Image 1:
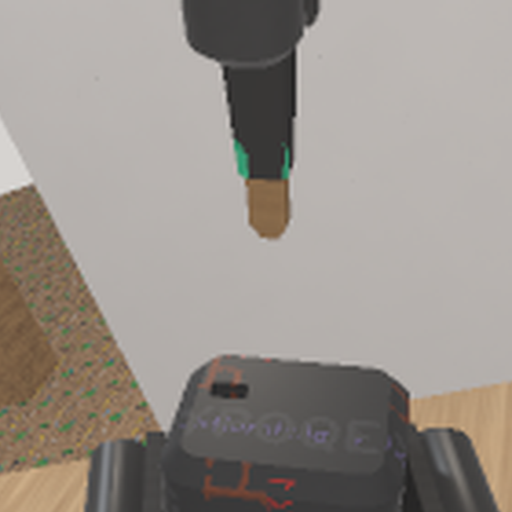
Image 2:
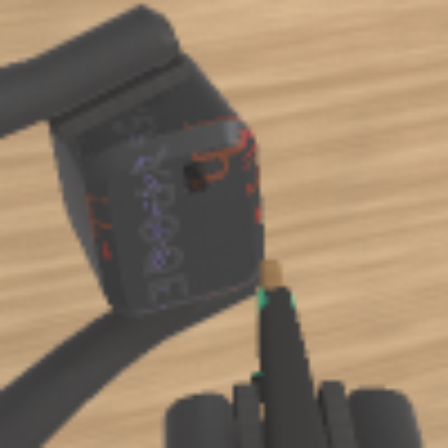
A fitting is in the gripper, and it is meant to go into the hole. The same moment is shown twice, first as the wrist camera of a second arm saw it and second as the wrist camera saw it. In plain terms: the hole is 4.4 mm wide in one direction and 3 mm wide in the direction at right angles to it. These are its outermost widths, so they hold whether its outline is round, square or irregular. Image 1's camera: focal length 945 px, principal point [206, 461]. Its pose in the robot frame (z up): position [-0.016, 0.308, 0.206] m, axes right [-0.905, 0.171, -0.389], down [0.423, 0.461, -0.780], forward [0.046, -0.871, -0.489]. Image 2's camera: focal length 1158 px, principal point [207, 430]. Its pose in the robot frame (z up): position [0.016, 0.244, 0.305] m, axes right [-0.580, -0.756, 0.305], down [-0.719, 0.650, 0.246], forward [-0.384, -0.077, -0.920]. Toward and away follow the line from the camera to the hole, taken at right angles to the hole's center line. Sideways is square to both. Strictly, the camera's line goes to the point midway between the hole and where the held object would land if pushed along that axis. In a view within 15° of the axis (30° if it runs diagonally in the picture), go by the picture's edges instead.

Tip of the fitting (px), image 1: [270, 234]
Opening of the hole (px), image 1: [228, 390]
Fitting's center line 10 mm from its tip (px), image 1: [265, 154]
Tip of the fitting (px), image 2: [269, 266]
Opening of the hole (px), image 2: [196, 177]
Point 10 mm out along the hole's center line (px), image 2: [220, 212]
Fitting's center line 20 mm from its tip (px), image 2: [282, 364]
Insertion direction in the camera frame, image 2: [-0.30, -0.60, 0.74]
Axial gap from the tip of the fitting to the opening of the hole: 18 mm
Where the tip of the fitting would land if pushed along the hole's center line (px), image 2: [222, 199]
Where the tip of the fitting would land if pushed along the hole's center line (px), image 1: [268, 377]
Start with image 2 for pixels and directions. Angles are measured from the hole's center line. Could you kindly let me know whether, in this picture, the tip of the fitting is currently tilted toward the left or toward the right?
The tip is tilted toward the right.
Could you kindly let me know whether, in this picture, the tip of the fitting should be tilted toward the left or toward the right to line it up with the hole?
The tip should be tilted toward the left.
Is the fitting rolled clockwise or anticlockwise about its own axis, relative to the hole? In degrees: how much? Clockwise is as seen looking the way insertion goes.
Hard to tell from this view: somewhere between 18 degrees clockwise and 17 degrees anticlockwise. I'd look again from closer, or from another side.
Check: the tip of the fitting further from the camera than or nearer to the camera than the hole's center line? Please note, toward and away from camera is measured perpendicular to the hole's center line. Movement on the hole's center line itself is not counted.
Further
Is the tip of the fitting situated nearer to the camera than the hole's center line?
No
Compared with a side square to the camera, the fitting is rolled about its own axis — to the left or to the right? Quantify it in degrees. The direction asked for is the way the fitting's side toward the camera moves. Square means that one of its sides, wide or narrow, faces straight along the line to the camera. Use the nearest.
Can't tell exactly from this view: somewhere between 19 degrees left and 21 degrees right. I'd look again from closer, or from another side.
